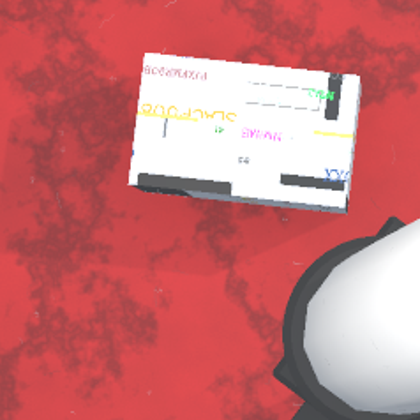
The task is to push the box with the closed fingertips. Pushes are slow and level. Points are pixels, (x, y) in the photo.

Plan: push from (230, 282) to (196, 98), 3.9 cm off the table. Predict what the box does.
It slides, and turns clockwise by about 40° (seen from above).

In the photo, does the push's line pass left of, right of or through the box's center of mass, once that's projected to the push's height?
Left of it

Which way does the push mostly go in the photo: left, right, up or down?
up
